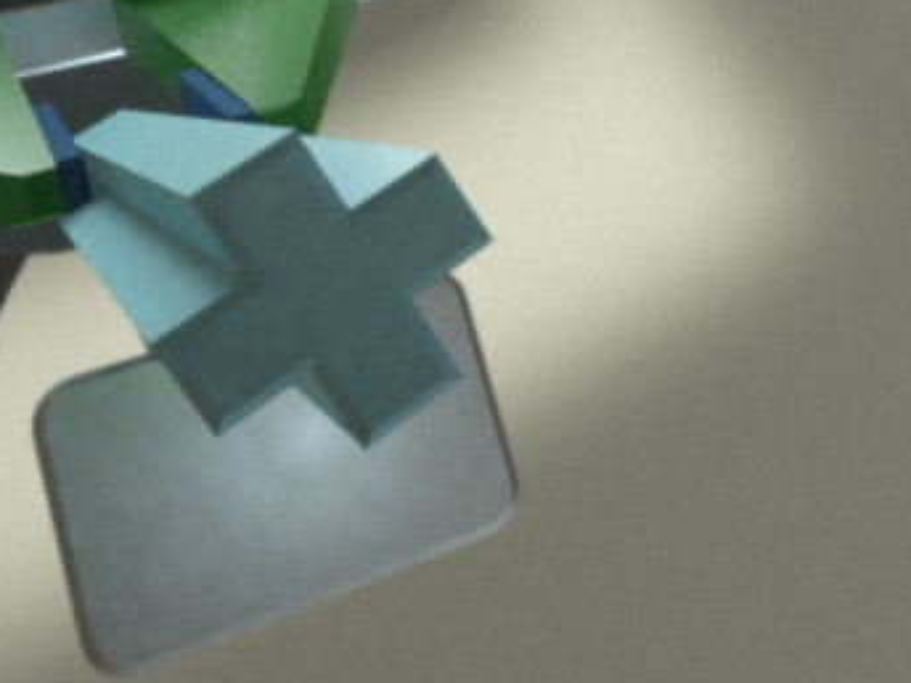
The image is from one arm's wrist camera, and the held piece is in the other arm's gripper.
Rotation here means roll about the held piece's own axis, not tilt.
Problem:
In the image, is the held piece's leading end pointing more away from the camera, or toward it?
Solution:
Toward
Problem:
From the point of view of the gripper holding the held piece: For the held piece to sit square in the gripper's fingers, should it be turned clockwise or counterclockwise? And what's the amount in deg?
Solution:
Counterclockwise, 20°
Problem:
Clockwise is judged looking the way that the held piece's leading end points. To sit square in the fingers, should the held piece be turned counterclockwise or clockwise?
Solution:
Counterclockwise
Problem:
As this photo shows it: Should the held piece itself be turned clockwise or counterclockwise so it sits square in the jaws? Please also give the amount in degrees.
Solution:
Clockwise, 20°
